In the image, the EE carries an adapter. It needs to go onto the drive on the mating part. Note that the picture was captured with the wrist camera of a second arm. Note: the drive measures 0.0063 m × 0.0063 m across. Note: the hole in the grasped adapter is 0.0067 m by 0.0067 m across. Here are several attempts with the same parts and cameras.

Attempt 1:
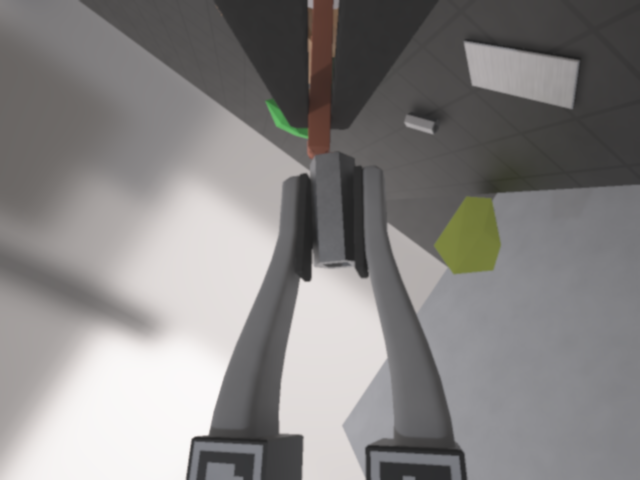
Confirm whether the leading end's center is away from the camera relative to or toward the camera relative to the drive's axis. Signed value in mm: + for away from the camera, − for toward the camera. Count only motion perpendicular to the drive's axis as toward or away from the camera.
-1

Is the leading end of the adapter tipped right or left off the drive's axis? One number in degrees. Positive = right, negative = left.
-4

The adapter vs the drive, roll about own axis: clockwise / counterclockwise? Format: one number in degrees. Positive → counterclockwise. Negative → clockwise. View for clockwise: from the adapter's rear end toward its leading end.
17

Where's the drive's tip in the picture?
(318, 156)

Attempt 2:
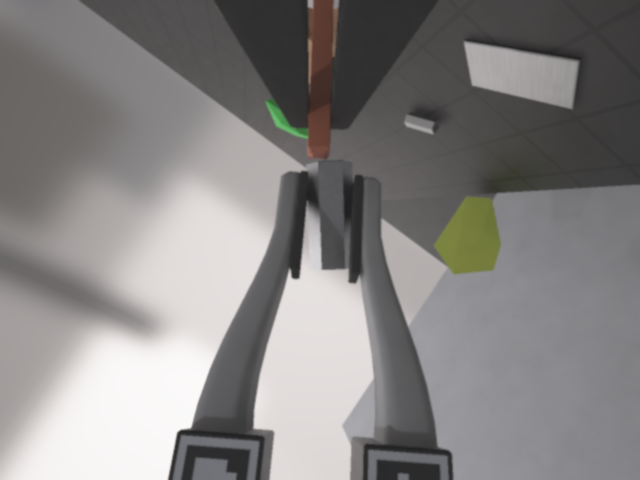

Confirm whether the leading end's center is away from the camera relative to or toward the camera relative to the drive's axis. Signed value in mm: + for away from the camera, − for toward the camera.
0

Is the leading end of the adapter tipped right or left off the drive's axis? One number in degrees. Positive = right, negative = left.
-4

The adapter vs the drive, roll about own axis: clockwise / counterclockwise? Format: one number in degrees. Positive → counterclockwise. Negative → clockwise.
0

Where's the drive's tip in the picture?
(318, 156)

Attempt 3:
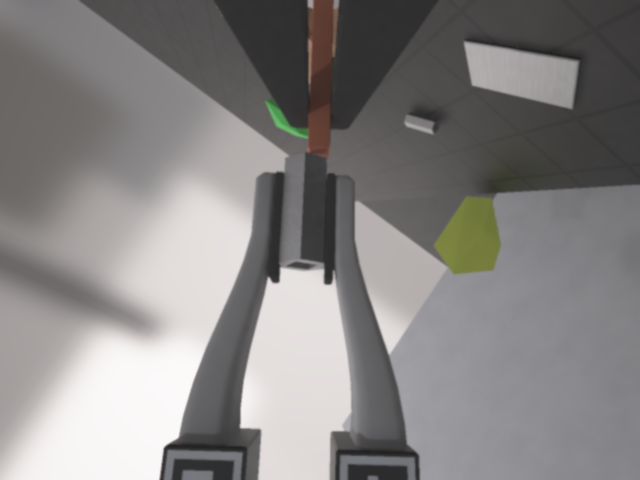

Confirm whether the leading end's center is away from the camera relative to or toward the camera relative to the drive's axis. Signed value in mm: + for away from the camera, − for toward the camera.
0

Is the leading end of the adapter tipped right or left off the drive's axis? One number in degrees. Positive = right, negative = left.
0

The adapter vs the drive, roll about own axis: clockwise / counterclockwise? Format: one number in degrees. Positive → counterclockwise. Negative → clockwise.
-28

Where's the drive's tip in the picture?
(318, 156)

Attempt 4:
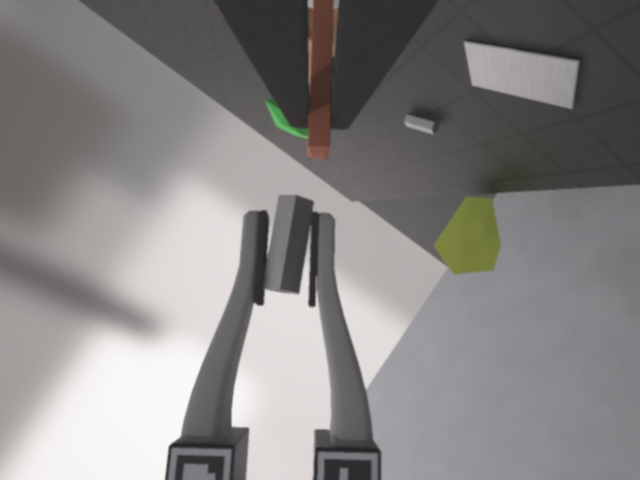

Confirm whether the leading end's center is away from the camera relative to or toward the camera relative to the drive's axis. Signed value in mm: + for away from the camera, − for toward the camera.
18

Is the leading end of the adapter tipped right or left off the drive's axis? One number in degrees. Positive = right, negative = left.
7

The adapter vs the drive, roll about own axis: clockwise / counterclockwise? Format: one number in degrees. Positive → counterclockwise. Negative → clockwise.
-31

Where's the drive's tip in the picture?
(318, 156)

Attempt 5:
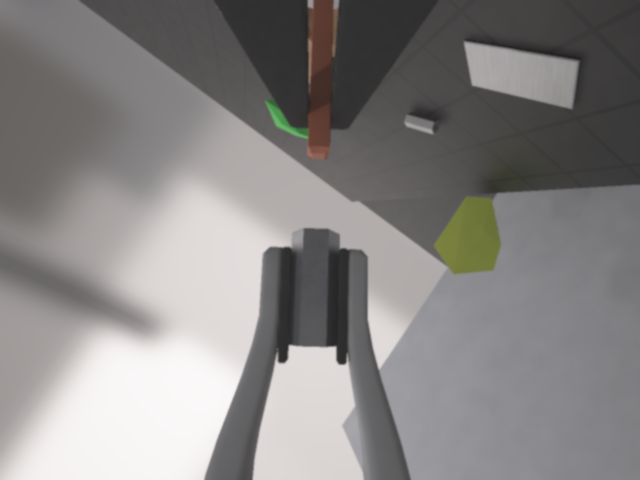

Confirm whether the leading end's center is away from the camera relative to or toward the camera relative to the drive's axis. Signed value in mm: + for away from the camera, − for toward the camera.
0

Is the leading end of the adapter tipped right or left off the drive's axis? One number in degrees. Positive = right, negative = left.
0

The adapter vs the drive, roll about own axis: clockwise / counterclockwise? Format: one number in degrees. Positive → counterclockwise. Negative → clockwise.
0

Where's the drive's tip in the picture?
(318, 156)

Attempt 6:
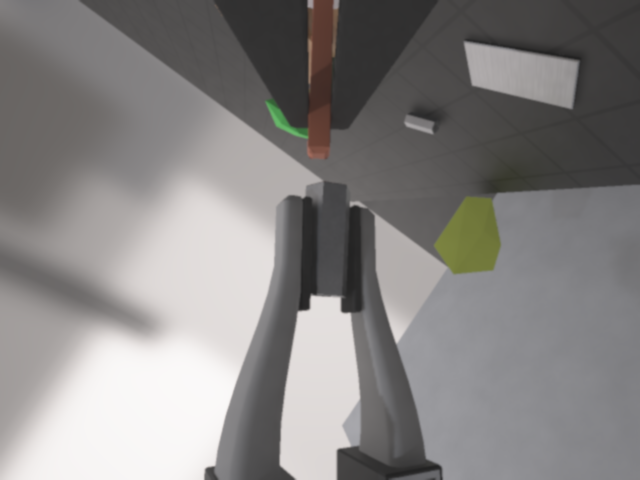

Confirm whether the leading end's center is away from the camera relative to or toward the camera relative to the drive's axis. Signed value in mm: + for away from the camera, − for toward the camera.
0

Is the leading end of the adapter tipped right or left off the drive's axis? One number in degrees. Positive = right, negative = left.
2

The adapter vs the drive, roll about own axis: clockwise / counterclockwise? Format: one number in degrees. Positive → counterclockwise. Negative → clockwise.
-16

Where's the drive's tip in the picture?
(318, 156)
